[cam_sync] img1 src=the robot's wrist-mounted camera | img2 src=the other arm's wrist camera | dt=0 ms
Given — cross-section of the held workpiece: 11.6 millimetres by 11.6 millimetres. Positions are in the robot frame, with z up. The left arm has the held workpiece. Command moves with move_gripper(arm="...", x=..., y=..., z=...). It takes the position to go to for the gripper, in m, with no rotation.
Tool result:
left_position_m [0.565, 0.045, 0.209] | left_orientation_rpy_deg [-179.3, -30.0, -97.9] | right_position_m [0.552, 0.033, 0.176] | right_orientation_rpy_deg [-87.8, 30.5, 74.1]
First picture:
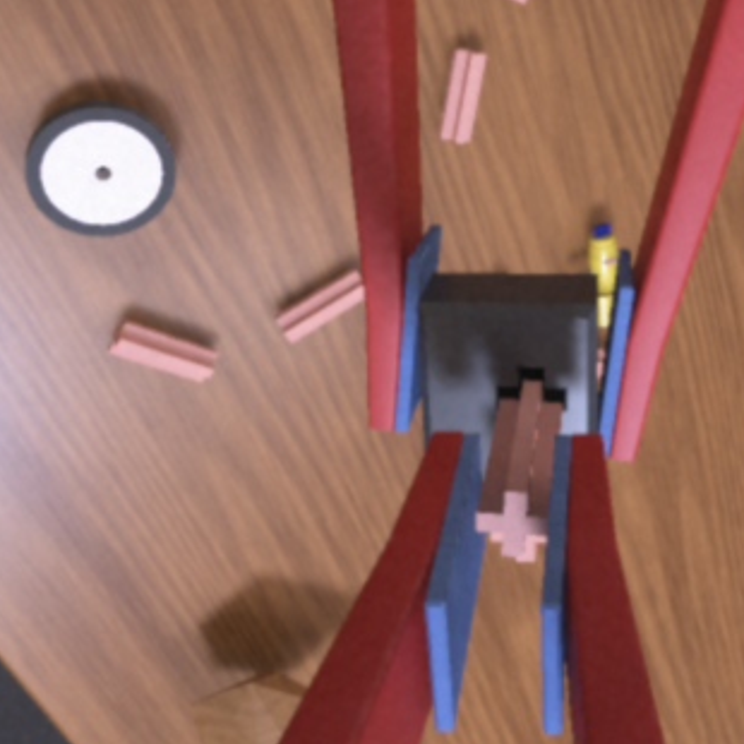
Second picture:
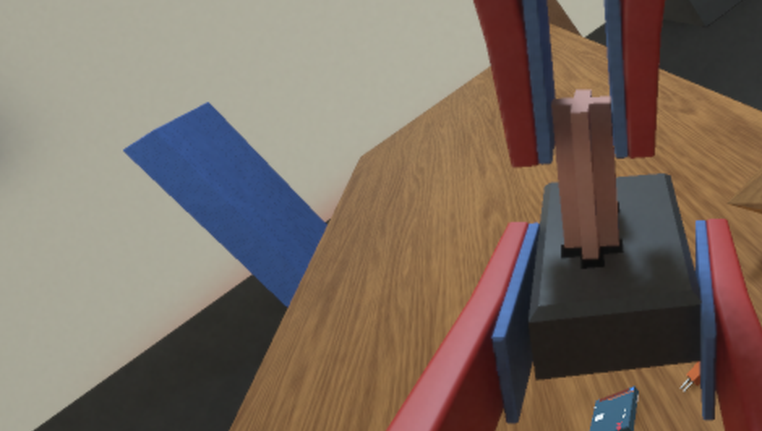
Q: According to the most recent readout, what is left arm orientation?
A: [-179.3, -30.0, -97.9]
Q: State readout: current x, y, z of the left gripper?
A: [0.565, 0.045, 0.209]
